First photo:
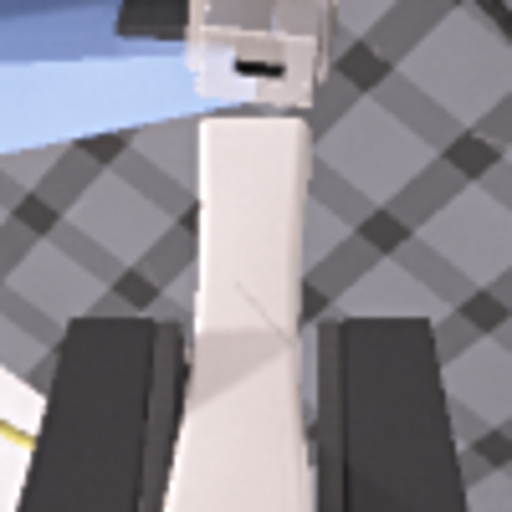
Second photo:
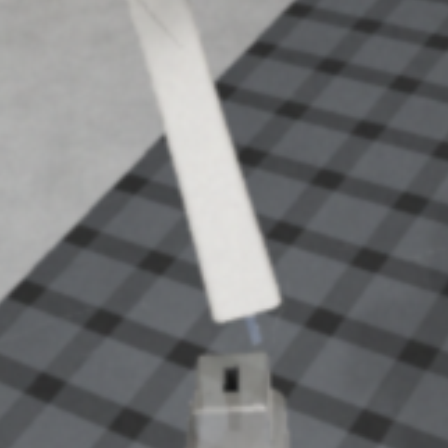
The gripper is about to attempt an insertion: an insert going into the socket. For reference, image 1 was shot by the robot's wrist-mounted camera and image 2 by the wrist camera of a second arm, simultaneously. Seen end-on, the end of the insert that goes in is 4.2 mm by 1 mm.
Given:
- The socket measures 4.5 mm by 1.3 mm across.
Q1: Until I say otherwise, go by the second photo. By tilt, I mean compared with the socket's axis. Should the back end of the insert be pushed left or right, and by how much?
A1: Right, 9.6°
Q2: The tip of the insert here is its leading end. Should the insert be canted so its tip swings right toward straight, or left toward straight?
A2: Left
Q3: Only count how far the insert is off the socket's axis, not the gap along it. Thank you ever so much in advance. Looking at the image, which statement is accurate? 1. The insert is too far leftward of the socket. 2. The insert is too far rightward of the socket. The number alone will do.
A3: 2
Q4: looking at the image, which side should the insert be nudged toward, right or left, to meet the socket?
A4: left
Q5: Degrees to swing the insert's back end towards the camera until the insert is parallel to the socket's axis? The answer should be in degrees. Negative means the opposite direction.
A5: 0.7
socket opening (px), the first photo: [259, 69]
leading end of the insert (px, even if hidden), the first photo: [255, 128]
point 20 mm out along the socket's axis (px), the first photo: [251, 201]
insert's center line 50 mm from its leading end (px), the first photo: [242, 473]
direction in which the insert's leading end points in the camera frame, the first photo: [-0.02, -0.45, 0.89]
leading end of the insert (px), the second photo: [255, 333]
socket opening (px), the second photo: [231, 379]
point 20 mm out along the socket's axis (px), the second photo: [213, 206]
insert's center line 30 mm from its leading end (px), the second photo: [174, 54]
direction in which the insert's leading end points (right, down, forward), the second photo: [0.28, 0.81, 0.52]
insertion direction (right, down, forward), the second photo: [0.11, 0.83, 0.55]
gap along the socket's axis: 5.4 mm
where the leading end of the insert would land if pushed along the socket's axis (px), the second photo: [258, 377]
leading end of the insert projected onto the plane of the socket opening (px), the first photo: [257, 95]
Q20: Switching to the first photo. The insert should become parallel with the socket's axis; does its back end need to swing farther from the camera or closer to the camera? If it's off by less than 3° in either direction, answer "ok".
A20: farther
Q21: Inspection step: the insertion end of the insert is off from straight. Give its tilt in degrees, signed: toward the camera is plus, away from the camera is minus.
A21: -9.6°
